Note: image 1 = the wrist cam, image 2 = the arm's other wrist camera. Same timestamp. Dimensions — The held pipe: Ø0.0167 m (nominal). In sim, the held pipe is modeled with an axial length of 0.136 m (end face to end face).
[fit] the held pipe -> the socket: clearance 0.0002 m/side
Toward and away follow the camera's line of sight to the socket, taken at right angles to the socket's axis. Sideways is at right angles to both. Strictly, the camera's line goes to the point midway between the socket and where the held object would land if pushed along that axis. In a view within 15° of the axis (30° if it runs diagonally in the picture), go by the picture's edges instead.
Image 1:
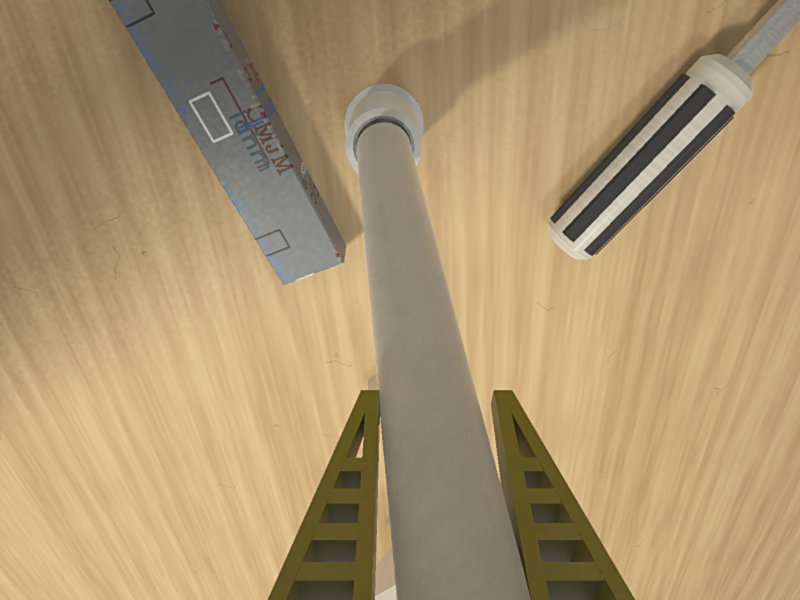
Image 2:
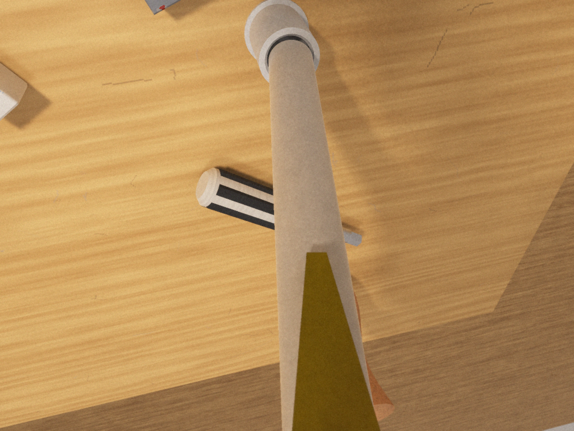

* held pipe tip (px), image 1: (383, 149)
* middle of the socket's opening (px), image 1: (383, 147)
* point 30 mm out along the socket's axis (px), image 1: (382, 180)
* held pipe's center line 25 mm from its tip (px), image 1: (390, 189)
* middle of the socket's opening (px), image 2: (289, 59)
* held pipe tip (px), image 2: (290, 61)
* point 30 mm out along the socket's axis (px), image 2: (308, 98)
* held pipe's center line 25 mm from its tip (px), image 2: (294, 100)
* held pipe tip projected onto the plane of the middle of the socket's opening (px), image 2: (289, 59)
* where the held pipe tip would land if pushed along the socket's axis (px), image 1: (383, 147)
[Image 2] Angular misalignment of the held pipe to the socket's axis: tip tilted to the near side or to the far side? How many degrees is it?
near side, 1°
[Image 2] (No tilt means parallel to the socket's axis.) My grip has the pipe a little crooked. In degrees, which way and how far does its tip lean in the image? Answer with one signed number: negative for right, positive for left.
-10°
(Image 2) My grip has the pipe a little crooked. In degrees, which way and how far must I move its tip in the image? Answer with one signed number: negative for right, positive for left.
10°
